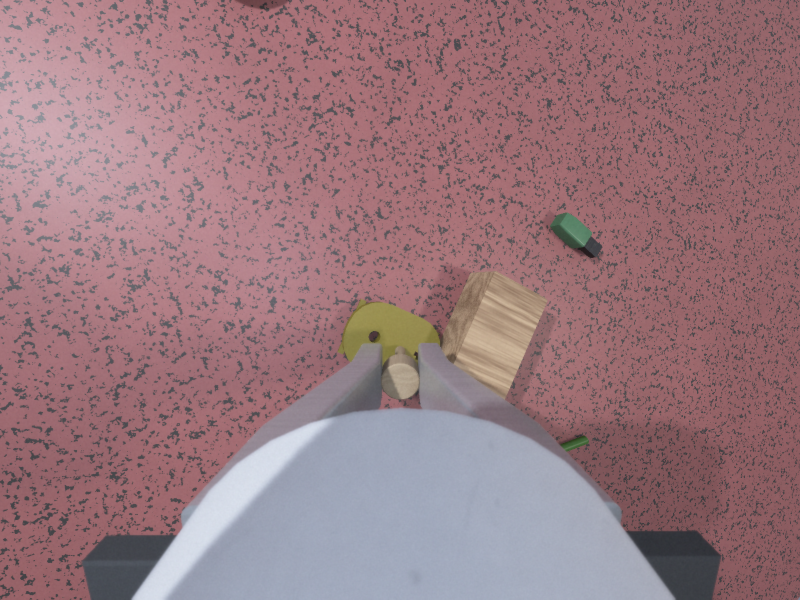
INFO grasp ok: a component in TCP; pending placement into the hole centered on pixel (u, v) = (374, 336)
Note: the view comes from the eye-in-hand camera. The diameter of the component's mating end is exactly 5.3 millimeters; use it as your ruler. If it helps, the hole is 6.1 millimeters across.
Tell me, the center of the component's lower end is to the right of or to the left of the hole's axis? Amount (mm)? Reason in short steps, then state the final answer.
Leading end at (400, 350), hole at (374, 336)
Gap along the axis ≈ 1.8 mm
Pushed straight in, it lands at (399, 350)
Its miss has a component of 24.8 px right
Scale that way ≈ 1.88 px/mm
Offset = 24.8 / 1.88 = 13.2 mm
Final answer: Right, 13.2 mm

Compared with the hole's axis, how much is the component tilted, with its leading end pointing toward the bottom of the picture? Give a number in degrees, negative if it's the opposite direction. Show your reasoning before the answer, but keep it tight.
Leading end at (400, 350)
30 mm back along its center line: (400, 374)
If it were straight, that would be at (417, 363)
The difference has a component of 10.8 px toward the bottom of the picture
At about 2.26 px/mm, that's 10.8 / 2.26 = 4.8 mm
Its tail end leans asin(4.8 / 30) = 9° that way, so its leading end points toward the top of the picture
Final answer: -9

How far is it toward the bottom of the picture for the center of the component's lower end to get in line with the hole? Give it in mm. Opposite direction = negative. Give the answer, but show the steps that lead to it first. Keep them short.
Leading end at (400, 350), hole at (374, 336)
Gap along the axis ≈ 1.8 mm
Pushed straight in, it lands at (399, 350)
Its miss has a component of 14.6 px toward the bottom of the picture
Scale that way ≈ 1.91 px/mm
Offset = 14.6 / 1.91 = 7.6 mm
Final answer: -7.6

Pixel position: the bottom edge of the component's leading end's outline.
(400, 355)

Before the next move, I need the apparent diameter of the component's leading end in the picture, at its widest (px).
10 px

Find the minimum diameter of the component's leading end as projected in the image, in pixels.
10 px

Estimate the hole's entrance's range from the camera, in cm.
18.3 cm

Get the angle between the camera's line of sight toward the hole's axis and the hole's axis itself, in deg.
14°

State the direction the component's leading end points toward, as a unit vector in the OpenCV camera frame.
[0.00, -0.21, 0.98]

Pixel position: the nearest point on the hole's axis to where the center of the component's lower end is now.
(375, 337)
